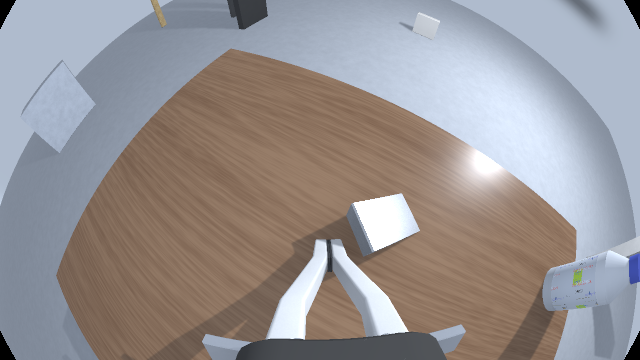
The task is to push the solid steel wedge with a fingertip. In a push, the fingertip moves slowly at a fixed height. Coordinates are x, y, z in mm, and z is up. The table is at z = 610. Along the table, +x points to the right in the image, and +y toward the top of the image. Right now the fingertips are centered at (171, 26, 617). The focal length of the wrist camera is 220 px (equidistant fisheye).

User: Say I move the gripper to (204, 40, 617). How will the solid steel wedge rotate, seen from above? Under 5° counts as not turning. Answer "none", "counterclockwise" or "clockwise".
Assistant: none
